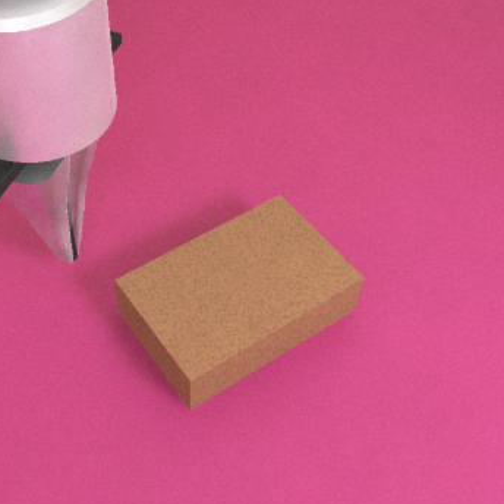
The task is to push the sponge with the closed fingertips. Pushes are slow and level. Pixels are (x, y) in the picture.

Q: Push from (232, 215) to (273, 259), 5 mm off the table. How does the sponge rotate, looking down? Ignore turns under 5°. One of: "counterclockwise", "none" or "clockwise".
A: clockwise
